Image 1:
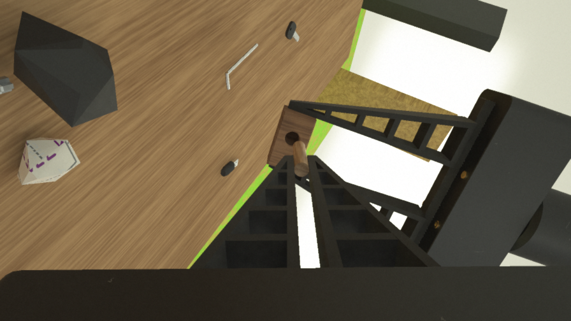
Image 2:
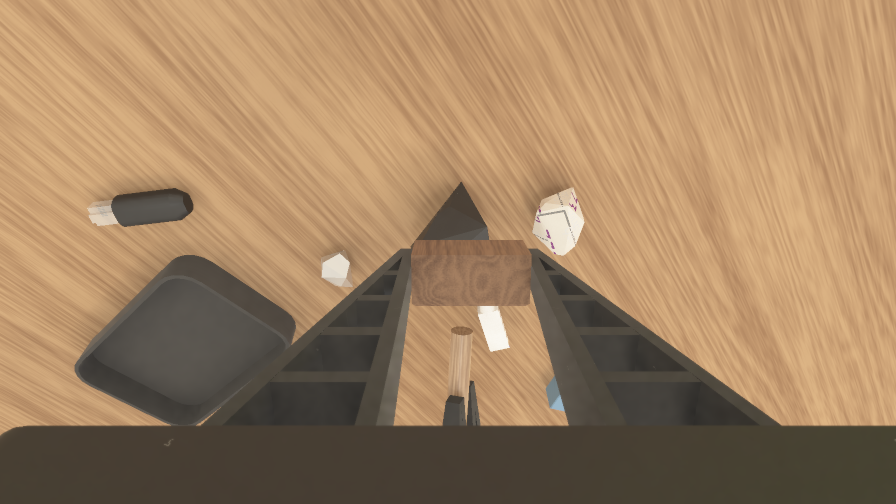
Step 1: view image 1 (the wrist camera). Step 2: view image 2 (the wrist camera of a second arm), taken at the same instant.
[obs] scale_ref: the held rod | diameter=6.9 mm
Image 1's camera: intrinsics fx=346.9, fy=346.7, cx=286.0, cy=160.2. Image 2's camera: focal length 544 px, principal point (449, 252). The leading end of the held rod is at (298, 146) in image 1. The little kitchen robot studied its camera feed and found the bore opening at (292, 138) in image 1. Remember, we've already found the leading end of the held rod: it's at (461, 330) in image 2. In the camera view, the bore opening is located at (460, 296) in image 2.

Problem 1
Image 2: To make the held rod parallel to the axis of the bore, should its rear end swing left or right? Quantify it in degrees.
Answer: 3° right
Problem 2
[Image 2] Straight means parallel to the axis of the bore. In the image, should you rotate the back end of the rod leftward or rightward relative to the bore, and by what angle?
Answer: Rightward, 3°
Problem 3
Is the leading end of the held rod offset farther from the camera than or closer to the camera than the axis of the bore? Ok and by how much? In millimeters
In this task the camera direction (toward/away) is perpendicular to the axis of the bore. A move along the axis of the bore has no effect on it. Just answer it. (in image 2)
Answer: 4.0 mm closer
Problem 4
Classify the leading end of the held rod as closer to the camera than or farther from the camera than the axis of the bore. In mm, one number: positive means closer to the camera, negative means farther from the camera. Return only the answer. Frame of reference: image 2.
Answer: 4.0
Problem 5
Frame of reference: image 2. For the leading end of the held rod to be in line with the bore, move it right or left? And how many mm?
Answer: 0.4 mm left
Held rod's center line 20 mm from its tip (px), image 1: (300, 157)
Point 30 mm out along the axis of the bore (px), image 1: (292, 156)
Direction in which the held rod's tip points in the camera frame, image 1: [0.00, -0.31, 0.95]
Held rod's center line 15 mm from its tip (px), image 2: (459, 374)
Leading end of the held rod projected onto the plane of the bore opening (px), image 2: (462, 300)
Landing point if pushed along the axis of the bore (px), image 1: (298, 141)
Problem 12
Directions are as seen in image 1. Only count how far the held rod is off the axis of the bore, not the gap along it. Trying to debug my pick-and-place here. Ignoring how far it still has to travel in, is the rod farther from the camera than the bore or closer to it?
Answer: Farther
